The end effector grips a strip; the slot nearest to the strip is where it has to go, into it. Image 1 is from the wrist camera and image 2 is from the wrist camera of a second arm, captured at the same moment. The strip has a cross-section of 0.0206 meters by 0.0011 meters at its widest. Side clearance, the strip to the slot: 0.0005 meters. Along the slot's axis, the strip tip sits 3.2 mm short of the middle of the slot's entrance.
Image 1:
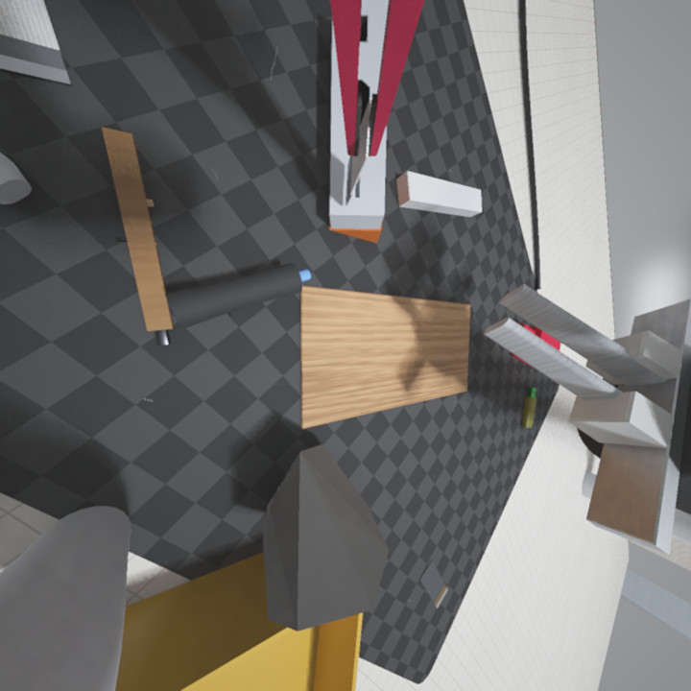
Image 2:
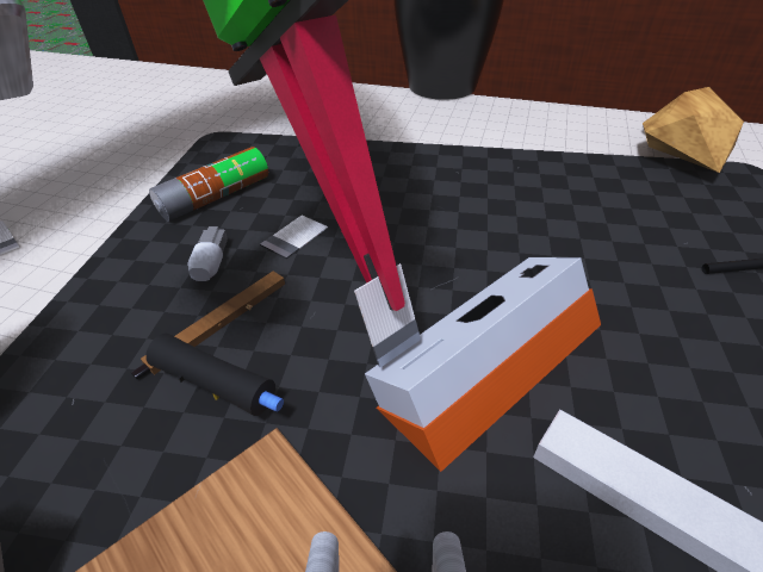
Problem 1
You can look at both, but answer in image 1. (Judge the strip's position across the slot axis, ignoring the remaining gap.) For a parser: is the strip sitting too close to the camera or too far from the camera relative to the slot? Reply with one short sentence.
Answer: It is too close to the camera.
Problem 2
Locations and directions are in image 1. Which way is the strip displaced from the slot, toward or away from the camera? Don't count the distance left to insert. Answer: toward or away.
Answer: toward
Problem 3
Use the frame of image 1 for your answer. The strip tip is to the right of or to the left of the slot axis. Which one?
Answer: left
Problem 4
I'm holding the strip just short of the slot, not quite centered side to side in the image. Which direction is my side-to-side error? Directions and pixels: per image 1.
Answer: Leftward.
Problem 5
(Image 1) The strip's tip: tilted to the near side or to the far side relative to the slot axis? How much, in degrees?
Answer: far side, 0.8°
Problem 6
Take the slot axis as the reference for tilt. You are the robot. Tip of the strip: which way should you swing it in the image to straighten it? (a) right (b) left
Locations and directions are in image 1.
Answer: a
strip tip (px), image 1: (347, 184)
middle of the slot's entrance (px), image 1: (357, 175)
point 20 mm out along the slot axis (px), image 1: (360, 144)
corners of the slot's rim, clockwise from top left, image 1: (355, 154), (360, 154), (359, 197), (355, 197)
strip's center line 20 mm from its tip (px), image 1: (358, 156)
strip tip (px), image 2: (400, 352)
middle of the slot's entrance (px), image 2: (423, 353)
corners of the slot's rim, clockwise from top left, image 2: (400, 367), (440, 338), (444, 339), (404, 368)
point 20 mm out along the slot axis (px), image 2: (405, 308)
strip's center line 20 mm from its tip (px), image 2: (387, 310)
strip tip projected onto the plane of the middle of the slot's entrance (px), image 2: (403, 359)
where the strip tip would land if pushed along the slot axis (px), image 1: (347, 188)
